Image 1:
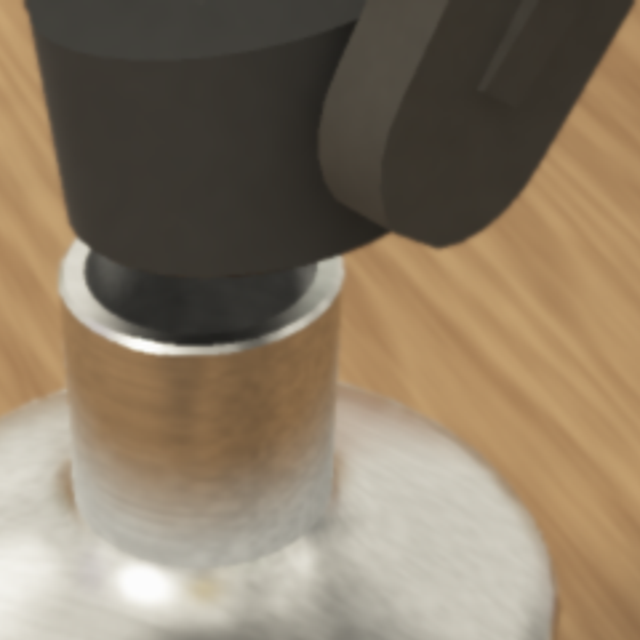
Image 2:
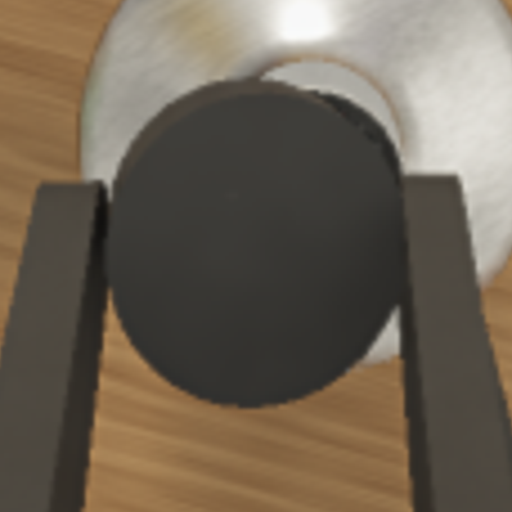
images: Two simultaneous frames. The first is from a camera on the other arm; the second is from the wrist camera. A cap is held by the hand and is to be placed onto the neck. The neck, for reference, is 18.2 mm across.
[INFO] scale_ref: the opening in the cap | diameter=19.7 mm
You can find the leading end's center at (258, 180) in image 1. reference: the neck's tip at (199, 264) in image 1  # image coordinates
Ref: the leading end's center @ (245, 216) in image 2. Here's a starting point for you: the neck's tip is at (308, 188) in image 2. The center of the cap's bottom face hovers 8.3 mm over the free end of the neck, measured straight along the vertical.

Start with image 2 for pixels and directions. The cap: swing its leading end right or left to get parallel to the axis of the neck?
Right
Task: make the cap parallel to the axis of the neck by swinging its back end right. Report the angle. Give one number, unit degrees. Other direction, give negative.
-9
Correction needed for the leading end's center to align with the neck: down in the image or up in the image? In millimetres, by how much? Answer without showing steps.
0 mm
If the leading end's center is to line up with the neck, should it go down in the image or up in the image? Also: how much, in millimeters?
0 mm
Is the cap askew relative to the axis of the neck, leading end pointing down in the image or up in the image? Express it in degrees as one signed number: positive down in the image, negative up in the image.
2
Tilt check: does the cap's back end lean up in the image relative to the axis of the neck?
Yes
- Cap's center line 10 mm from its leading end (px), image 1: (238, 16)
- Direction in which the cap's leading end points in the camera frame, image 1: [0.19, 0.74, 0.64]
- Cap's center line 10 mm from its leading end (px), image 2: (256, 240)
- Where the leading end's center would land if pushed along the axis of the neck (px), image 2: (250, 194)
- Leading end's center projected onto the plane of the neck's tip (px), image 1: (256, 298)
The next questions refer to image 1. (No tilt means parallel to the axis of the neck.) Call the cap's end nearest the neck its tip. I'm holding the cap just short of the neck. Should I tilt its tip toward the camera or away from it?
Away from the camera.
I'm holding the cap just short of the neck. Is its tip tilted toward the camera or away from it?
Toward the camera.
